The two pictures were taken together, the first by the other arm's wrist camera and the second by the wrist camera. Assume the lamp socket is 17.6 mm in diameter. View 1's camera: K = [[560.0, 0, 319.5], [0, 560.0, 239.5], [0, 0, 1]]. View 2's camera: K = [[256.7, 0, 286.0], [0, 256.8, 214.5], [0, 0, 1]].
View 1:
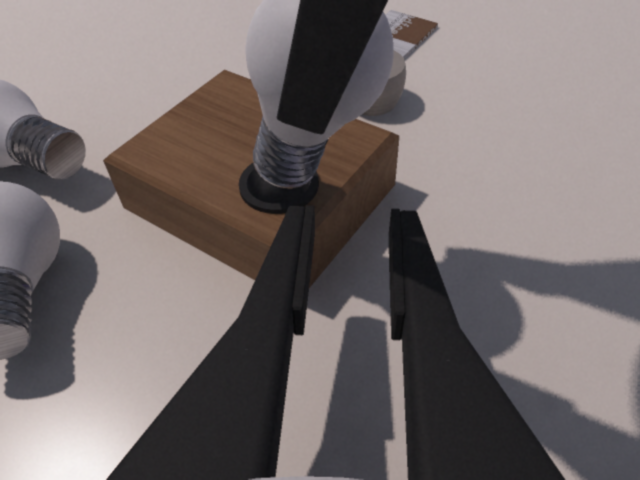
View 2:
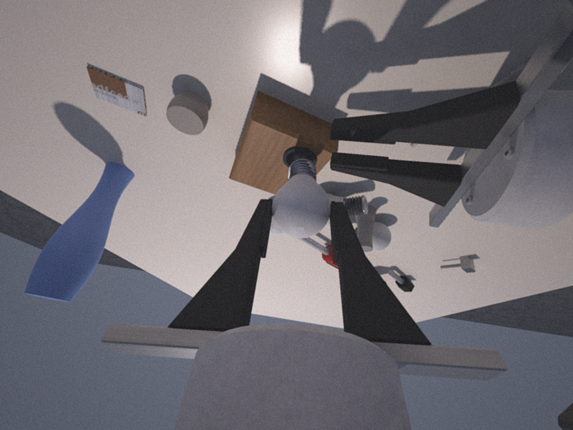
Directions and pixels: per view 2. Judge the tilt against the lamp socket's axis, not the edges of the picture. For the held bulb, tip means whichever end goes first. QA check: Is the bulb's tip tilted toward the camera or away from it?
The tip is tilted 18.5° away from the camera.

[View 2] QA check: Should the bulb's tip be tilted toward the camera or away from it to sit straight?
The tip should be tilted 18.5° toward the camera.

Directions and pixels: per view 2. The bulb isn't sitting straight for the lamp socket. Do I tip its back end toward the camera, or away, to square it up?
Away

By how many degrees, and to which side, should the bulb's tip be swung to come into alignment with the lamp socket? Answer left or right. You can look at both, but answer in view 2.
3.4 degrees, right

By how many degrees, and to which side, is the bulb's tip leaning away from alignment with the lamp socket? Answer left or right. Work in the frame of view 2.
3.4 degrees, left

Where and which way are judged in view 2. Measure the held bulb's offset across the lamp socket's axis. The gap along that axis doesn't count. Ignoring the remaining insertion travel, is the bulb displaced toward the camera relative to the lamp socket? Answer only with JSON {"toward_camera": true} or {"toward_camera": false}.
{"toward_camera": true}

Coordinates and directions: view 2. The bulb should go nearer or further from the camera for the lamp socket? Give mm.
Further, 3.3 mm.

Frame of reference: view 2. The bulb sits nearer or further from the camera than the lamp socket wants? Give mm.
Nearer, 3.3 mm.

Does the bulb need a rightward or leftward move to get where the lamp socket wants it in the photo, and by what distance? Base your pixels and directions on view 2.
Leftward, 2.9 mm
